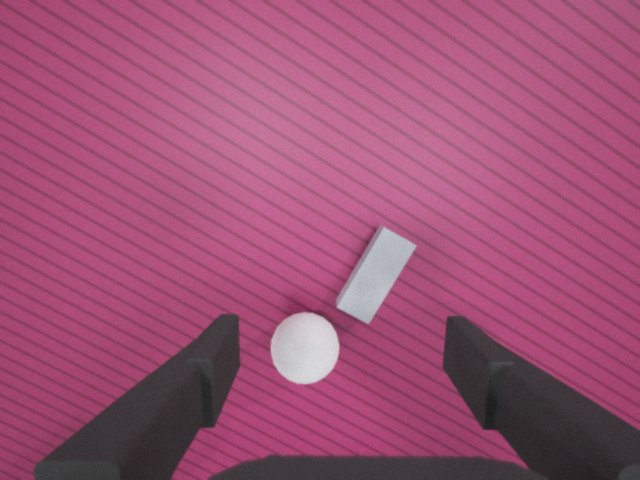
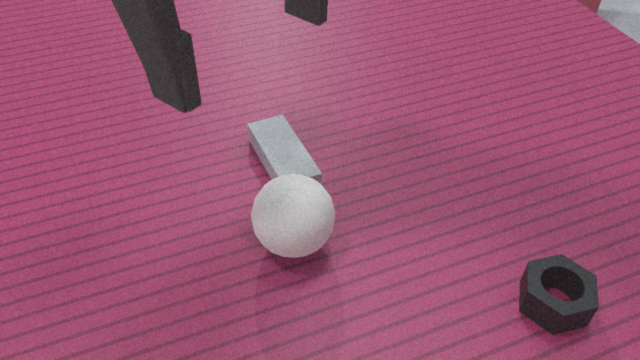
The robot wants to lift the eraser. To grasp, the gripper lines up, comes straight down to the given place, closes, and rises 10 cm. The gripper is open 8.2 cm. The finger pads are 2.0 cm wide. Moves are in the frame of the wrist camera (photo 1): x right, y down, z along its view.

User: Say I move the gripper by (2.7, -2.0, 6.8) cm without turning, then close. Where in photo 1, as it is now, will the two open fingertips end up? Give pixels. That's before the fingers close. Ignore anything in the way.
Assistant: (312, 273) and (447, 274)

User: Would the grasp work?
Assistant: No.

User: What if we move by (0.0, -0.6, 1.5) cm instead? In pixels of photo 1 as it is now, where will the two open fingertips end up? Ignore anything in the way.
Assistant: (248, 316) and (431, 318)

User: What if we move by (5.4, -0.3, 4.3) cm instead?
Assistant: (360, 311) and (514, 312)

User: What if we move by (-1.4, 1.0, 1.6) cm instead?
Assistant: (217, 351) and (399, 353)

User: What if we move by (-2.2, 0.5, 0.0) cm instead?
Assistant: (183, 354) and (388, 355)

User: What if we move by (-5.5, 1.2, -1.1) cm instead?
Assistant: (83, 381) and (306, 383)

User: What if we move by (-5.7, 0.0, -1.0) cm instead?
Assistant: (79, 348) and (300, 350)

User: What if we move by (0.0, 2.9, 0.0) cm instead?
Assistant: (239, 412) and (444, 413)

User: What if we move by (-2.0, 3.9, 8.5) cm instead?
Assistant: (240, 361) and (365, 363)
